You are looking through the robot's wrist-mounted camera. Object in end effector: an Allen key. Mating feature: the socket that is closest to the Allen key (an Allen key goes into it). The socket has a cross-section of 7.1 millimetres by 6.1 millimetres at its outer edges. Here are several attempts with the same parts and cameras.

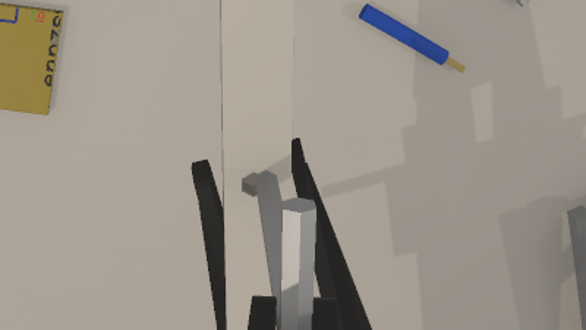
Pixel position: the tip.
x=266, y=180
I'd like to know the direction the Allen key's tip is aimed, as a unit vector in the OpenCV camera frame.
[-0.08, -0.47, 0.88]

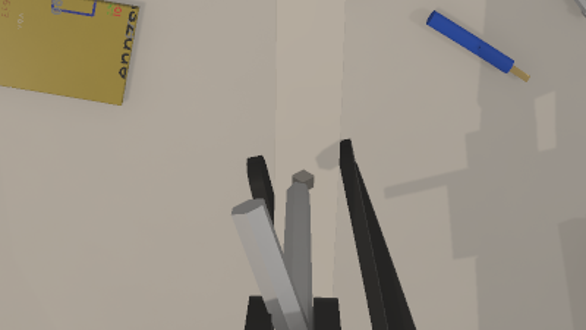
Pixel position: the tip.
x=298, y=191
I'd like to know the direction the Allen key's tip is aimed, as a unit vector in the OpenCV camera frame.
[0.03, -0.42, 0.90]

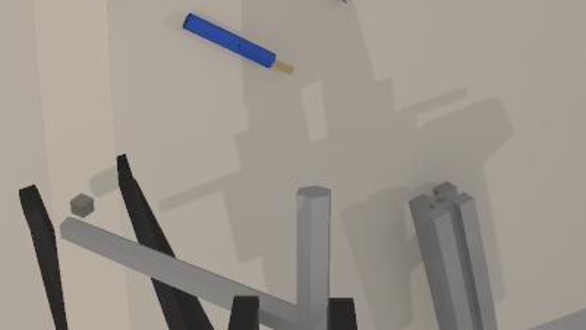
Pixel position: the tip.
x=68, y=228
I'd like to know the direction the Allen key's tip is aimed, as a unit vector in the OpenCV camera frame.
[-0.76, -0.27, 0.59]

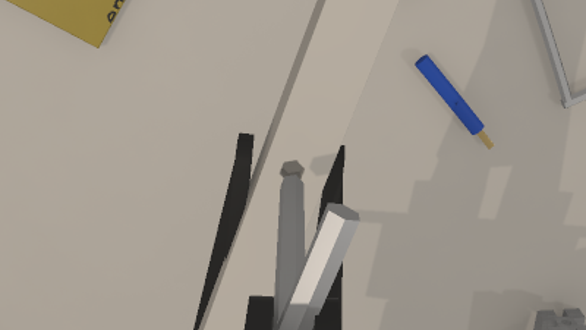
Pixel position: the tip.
x=292, y=184
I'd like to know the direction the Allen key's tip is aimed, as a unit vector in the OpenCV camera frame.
[0.02, -0.45, 0.89]

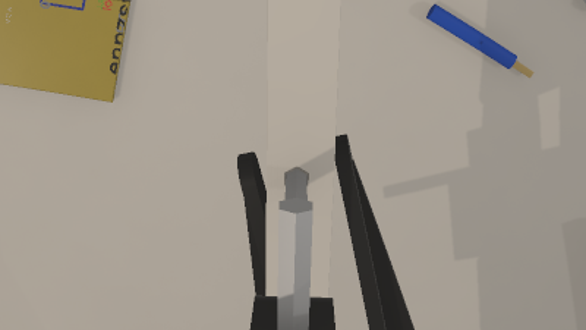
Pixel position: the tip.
x=296, y=179
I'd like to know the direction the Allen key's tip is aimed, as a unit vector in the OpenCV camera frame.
[0.03, -0.47, 0.88]

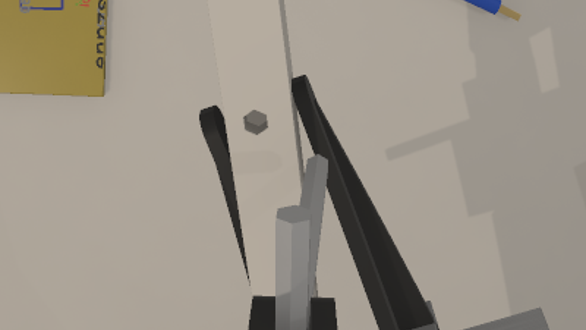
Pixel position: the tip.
x=317, y=164
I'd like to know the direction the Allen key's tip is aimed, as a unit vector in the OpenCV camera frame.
[0.11, -0.53, 0.84]

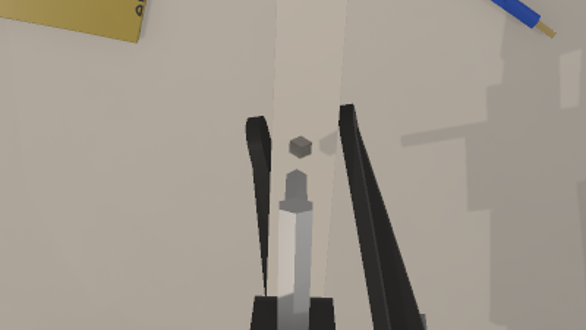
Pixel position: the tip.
x=296, y=179
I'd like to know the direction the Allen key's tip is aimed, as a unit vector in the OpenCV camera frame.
[0.03, -0.47, 0.88]

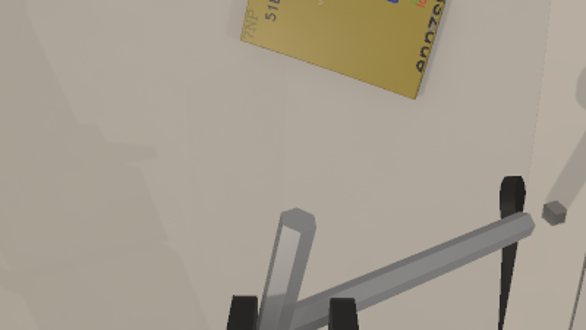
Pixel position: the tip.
x=526, y=223
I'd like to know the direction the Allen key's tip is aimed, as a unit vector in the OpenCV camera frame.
[0.81, -0.29, 0.52]
